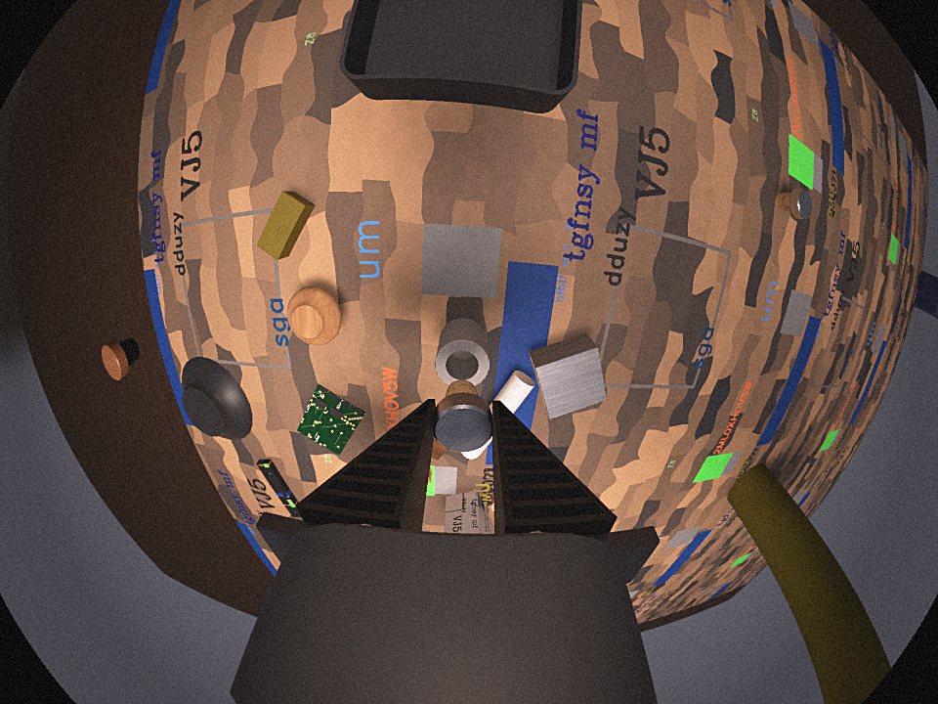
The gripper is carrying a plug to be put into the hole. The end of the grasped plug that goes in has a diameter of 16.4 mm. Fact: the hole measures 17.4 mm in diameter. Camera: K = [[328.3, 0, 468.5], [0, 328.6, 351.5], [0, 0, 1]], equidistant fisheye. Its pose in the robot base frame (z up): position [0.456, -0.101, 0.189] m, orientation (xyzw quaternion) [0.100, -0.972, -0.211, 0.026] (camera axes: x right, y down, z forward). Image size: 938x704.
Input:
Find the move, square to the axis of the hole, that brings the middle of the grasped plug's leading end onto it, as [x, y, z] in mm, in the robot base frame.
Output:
[-0.5, 2.1, 0.0]

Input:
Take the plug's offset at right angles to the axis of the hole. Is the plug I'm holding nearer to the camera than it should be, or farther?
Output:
It's nearer than it should be.

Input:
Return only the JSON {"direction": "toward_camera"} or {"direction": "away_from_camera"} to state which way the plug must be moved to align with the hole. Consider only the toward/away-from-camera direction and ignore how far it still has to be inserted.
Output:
{"direction": "away_from_camera"}

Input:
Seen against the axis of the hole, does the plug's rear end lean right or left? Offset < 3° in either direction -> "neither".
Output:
neither

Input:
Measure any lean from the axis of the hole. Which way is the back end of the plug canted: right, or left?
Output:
It's canted right.

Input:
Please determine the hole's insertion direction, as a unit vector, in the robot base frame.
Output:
[0.00, 0.00, -1.00]

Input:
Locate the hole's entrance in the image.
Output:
(462, 365)

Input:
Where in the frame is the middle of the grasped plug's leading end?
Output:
(461, 392)

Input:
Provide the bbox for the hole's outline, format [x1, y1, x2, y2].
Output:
[445, 350, 478, 380]

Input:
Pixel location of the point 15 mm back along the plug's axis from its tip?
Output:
(462, 412)

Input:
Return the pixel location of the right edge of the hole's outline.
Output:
(478, 366)

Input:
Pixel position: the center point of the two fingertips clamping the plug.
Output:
(463, 410)

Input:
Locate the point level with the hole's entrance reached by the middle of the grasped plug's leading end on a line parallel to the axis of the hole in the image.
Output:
(462, 362)
